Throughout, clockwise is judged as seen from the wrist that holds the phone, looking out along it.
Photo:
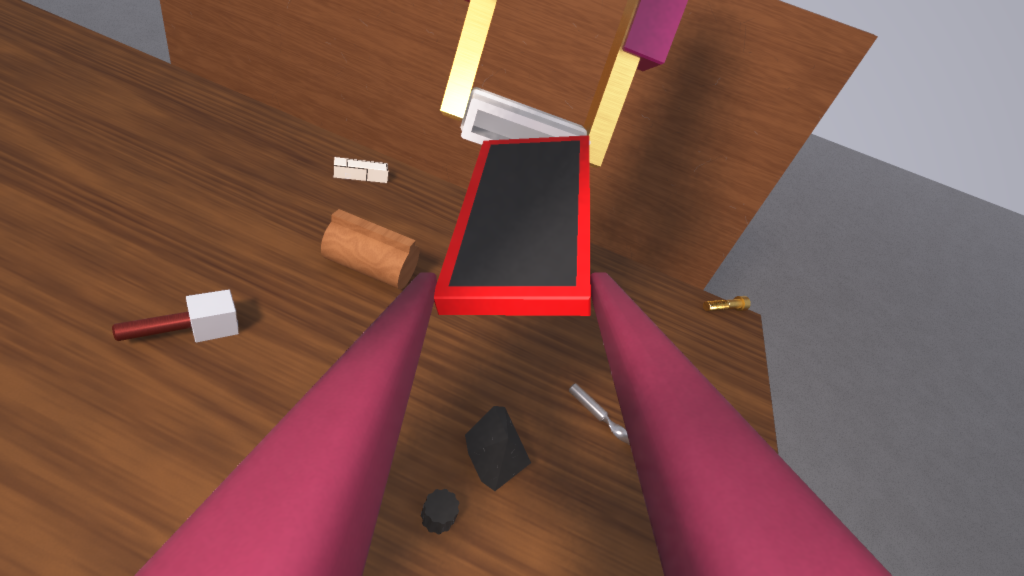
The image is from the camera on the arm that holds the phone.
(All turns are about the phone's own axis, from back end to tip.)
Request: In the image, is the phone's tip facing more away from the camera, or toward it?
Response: away
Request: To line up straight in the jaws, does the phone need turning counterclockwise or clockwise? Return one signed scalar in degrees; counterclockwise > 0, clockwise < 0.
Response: -6
